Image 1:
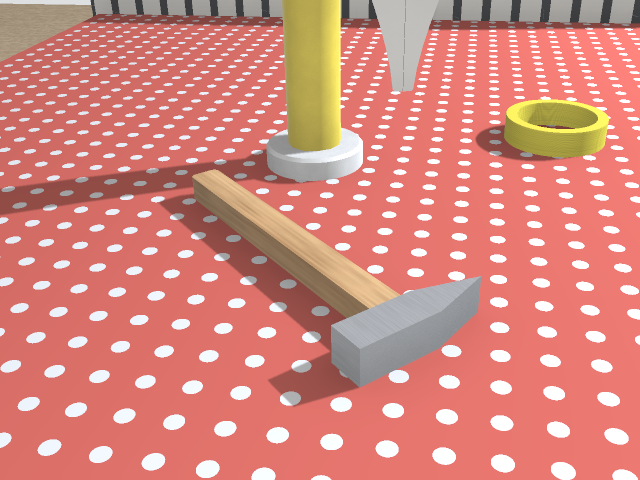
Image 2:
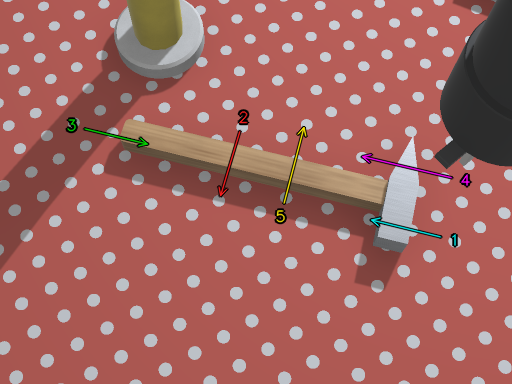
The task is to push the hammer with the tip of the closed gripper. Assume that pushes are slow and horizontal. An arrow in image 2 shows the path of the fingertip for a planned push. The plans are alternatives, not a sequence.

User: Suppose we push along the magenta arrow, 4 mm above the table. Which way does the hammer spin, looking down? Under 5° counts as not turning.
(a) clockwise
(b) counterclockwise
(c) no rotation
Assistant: b

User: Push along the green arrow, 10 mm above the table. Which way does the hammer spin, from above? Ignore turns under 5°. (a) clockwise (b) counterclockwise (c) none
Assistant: c
